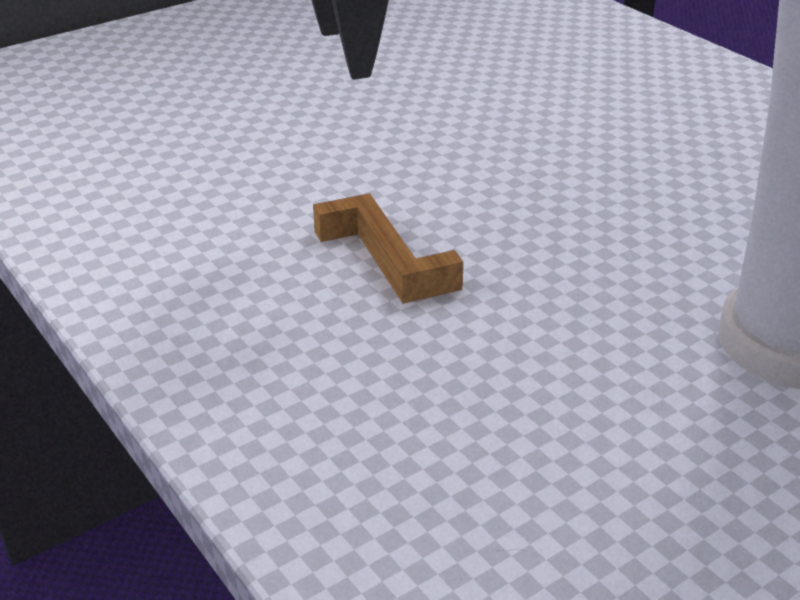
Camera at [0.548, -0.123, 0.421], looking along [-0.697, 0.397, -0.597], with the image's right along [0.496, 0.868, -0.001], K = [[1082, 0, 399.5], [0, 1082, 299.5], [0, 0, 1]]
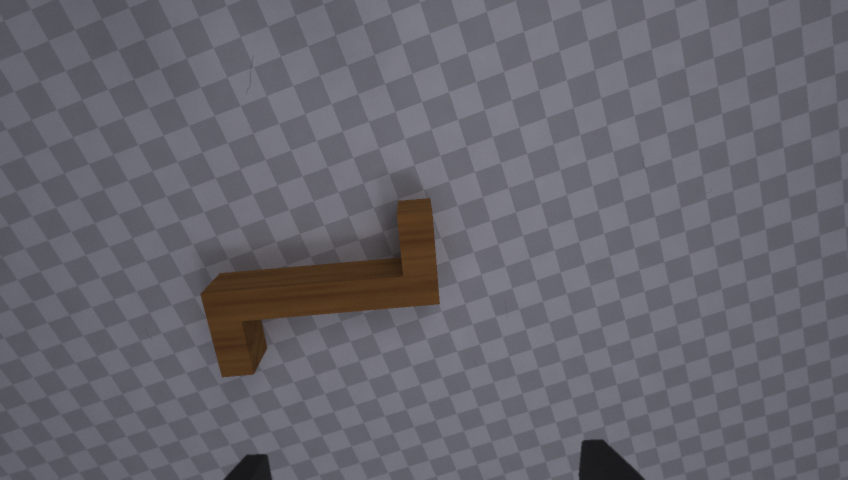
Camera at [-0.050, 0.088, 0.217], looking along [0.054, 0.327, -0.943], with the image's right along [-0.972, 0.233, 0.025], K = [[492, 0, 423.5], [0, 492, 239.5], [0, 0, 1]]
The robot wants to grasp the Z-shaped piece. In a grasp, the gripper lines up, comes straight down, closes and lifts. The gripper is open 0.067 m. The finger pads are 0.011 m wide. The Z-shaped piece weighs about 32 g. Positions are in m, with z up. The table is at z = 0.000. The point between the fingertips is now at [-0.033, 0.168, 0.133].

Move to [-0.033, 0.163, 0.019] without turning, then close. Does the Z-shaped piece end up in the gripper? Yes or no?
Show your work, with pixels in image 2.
Open fingertips: [338, 258] and [493, 252]
Their height above the table: 0.019 m
Way in: clear.
The fingers overlap it by 0.004 m from their tips.
Width at the pads: 0.014 m
Once gripped, the pads press on it head-on.
Weight: about 32 g
Center of mass: [325, 288], 0.046 m horizontally from the middle of where it's gripped
The pads can hold that.
Answer: Yes
